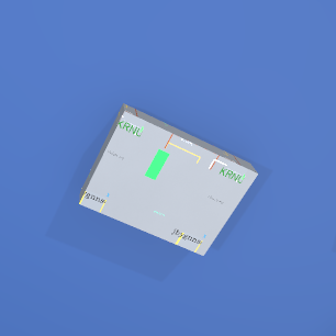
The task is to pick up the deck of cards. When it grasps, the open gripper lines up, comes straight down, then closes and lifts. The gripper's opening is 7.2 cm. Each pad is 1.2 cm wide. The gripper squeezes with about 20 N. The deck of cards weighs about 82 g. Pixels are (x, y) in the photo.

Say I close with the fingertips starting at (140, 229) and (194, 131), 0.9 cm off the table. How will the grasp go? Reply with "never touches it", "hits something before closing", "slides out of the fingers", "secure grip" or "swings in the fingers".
secure grip
